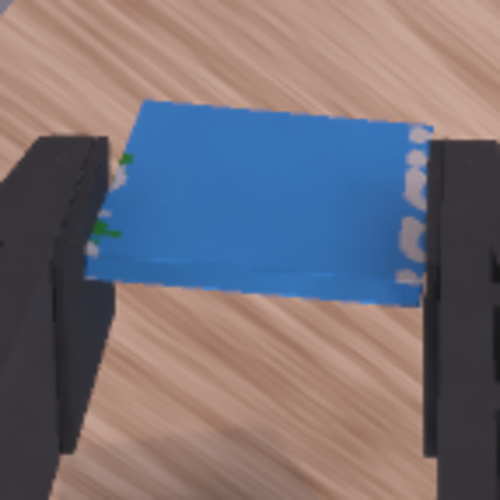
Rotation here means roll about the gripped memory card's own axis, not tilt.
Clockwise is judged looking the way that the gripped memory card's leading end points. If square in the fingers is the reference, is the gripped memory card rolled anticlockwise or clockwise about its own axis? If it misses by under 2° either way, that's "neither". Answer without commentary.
Clockwise
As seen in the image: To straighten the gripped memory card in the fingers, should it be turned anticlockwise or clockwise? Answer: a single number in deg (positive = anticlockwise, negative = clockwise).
5
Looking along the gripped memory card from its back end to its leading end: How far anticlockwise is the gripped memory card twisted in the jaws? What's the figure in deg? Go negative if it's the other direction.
-5
